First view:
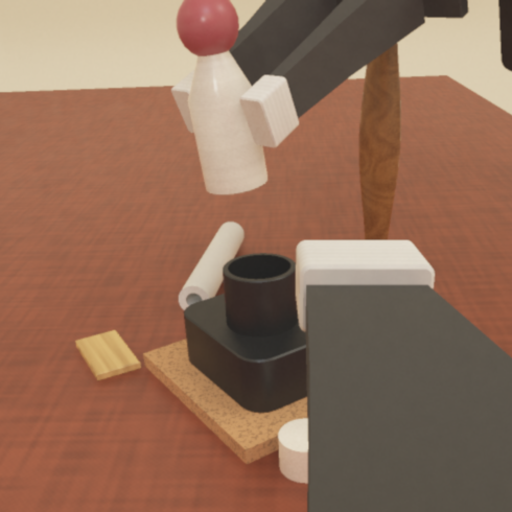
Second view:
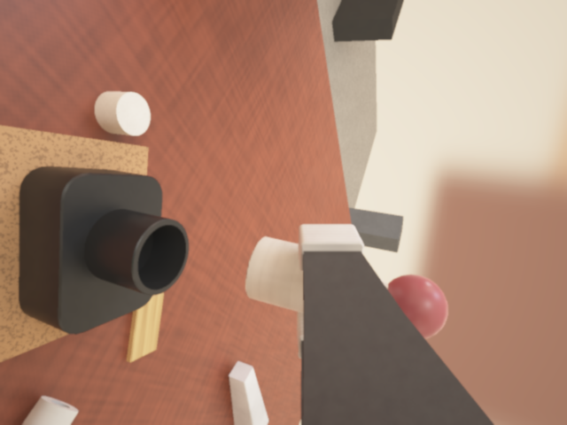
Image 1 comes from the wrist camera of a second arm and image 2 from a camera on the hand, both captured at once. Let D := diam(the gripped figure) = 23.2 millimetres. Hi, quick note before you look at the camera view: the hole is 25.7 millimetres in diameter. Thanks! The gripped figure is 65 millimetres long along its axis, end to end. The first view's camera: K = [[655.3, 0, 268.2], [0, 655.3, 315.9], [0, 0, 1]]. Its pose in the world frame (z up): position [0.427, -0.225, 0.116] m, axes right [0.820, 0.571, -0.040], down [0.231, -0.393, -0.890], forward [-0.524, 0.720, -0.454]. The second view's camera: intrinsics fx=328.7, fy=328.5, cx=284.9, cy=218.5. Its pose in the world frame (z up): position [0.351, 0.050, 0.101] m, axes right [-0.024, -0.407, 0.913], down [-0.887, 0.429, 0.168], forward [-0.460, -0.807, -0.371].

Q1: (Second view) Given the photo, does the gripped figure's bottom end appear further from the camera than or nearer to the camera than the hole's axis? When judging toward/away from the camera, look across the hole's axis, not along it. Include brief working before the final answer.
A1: The second view: leading end at (257, 267), hole at (164, 257)
The first view: leading end at (237, 184), hole at (259, 266)
Let g be the gap along the axis, d the offset away from the second view's camera, and s the offset downward in the second view
s ≈ -5.3 mm
In the second view it looks 32.7 mm out along the axis: 0.77 g + 0.64 d + 0.02 s = 32.7
In the first view it looks -6.8 mm across the axis (right is positive): -0.98 d - 0.21 s = -6.8
Solving: g = 35.9 mm, d = 8.1 mm
Answer: further
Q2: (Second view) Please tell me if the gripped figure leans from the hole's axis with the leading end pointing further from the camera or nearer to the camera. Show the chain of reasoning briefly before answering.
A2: If it were straight, the gripped figure would be seen about 65° from end-on
It's seen about 72° from end-on
Its tail end leans 72 - 65 = 7° further from the camera, so its leading end points nearer to the camera
Answer: nearer
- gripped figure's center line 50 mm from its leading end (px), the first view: (210, 41)
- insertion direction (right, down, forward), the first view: [0.04, 0.89, 0.45]
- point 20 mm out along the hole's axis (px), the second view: (206, 268)
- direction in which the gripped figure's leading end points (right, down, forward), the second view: [-0.95, -0.20, 0.26]
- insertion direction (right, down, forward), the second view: [-0.91, -0.17, 0.37]
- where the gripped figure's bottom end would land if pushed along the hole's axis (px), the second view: (181, 247)
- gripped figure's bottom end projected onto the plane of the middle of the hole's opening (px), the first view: (242, 274)
